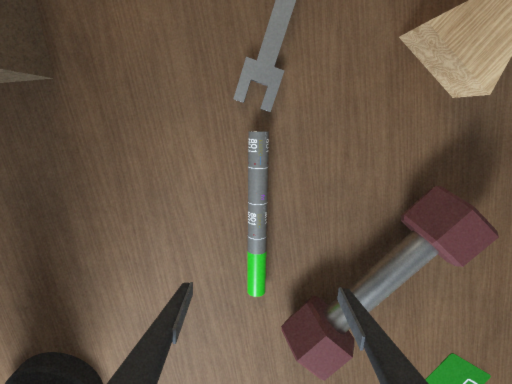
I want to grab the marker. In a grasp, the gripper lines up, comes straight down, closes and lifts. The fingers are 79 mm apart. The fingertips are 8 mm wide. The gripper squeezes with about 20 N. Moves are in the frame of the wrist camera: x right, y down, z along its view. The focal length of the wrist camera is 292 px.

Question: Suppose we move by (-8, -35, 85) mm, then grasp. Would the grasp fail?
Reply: No.

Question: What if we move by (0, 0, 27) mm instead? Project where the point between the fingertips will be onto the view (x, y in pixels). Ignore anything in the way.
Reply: (264, 276)

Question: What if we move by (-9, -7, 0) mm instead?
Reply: (248, 277)
